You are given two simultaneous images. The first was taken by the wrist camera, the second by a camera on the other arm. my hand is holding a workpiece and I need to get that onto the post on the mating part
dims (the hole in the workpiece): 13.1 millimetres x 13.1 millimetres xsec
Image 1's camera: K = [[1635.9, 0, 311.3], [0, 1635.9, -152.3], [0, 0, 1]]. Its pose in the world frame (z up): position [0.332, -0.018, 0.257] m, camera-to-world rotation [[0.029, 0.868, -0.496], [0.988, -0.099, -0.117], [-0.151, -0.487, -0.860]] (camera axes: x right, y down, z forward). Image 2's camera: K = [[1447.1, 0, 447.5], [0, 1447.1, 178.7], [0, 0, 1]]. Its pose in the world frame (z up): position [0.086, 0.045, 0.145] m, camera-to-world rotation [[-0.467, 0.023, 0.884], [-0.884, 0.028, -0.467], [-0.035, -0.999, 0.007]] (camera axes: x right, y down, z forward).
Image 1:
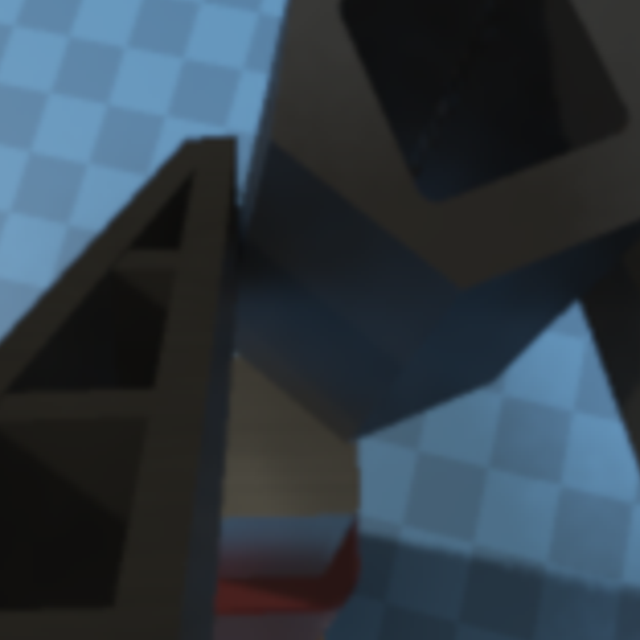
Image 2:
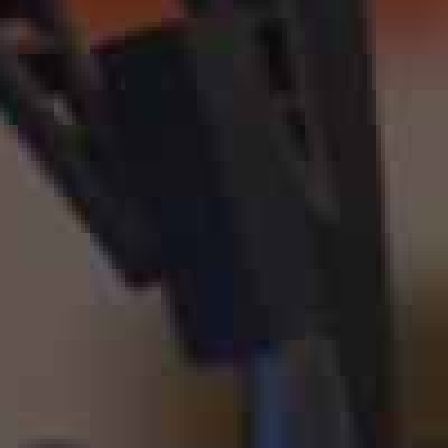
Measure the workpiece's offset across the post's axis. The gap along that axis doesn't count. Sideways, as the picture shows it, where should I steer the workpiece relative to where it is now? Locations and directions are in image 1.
Further left
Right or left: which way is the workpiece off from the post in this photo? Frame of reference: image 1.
It's off to the right.
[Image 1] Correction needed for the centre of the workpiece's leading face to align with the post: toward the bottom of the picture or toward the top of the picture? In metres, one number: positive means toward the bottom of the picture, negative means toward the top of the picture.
0.0113
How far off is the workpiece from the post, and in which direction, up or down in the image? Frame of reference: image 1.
11.3 mm up
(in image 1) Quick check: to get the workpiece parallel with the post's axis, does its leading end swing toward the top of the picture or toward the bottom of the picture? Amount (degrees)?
1 degree down
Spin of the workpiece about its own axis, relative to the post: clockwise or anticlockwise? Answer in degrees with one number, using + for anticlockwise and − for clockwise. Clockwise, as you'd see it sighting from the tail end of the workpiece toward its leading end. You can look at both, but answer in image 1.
21
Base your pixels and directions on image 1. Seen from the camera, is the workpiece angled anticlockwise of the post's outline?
Yes
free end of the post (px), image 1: (280,433)
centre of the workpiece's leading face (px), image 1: (365,282)
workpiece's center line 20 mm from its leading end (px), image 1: (402,213)
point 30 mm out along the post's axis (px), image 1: (297,347)
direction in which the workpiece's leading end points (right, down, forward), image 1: [-0.10, 0.48, 0.87]
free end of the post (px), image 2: (280,347)
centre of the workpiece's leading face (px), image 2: (258,342)
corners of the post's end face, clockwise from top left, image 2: (231,355), (301,333), (330,339), (258,362)
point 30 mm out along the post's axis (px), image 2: (238,167)
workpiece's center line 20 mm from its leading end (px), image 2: (222,217)
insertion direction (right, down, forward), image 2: [0.22, 0.97, 0.09]
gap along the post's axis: 0.0039 m
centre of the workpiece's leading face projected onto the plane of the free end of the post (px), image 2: (264,366)
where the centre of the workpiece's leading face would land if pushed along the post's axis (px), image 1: (362,295)
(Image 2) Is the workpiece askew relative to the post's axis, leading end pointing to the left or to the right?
right
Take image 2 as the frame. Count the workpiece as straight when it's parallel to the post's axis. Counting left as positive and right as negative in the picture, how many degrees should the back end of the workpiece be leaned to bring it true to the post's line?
-3°
